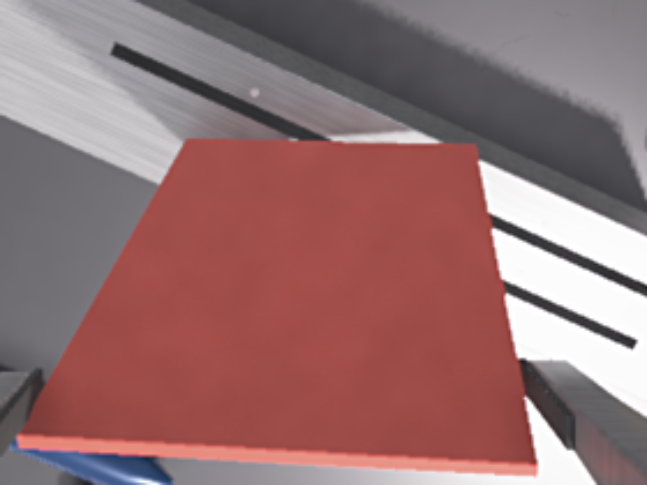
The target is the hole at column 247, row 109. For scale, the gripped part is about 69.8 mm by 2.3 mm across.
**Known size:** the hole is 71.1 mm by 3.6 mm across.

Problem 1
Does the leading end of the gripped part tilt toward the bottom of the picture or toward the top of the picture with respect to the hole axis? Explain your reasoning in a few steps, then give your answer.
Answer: Leading end at [328, 145]
50 mm back along its center line: [307, 256]
If it were straight, that would be at [330, 205]
The difference has a component of 53.0 px toward the bottom of the picture
At about 5.18 px/mm, that's 53.0 / 5.18 = 10.2 mm
Its rear end leans asin(10.2 / 50) = 12° that way, so its leading end points toward the top of the picture
Answer: Up
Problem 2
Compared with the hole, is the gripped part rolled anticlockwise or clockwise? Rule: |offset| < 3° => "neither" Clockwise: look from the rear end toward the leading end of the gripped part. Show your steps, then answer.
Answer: Across its leading end, its midline runs from [189, 142] to [472, 148]
Matched to the hole, that would run from [198, 86] to [455, 202]
So it's rolled about 25° anticlockwise
Answer: Anticlockwise
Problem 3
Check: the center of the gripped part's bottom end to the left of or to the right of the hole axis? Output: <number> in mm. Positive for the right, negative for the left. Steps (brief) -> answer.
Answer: Leading end at [328, 145], hole at [247, 109]
Gap along the axis ≈ 3.3 mm
Pushed straight in, it lands at [328, 142]
Its miss has a component of 81.4 px to the right
Scale that way ≈ 4.1 px/mm
Offset = 81.4 / 4.1 = 19.9 mm
Answer: 19.9
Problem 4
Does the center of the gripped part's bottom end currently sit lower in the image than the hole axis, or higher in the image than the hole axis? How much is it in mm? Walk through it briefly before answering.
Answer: Leading end at [328, 145], hole at [247, 109]
Gap along the axis ≈ 3.3 mm
Pushed straight in, it lands at [328, 142]
Its miss has a component of 32.4 px toward the bottom of the picture
Scale that way ≈ 4.01 px/mm
Offset = 32.4 / 4.01 = 8.1 mm
Answer: 8.1 mm lower
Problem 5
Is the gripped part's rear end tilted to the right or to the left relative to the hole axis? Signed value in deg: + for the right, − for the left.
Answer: -5
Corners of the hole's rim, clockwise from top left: [115, 41], [382, 162], [375, 175], [109, 55]
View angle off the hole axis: 12°
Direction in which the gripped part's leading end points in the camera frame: [0.10, -0.38, 0.92]
